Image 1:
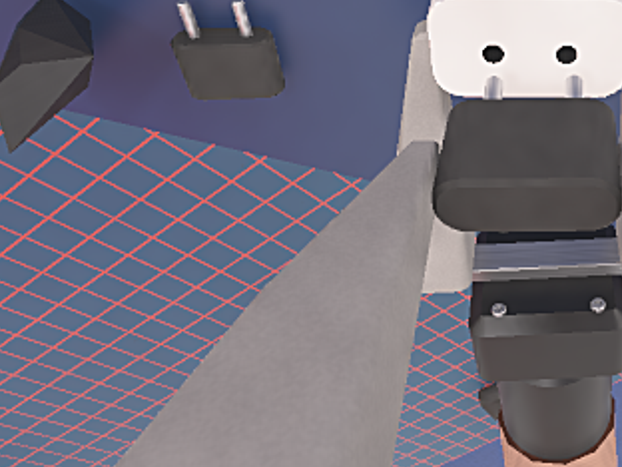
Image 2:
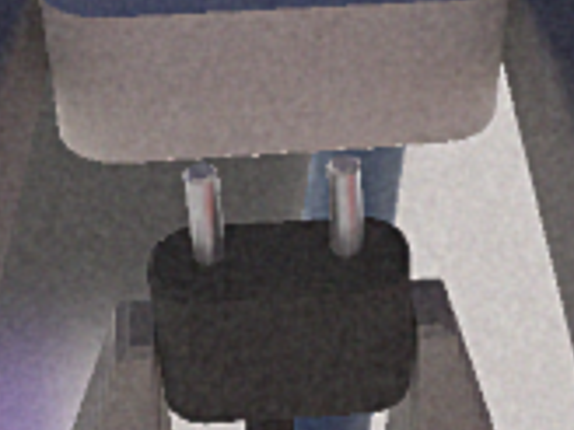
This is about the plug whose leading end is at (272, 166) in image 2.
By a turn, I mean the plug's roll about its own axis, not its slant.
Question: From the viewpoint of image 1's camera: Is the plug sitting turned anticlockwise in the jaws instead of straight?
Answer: Yes
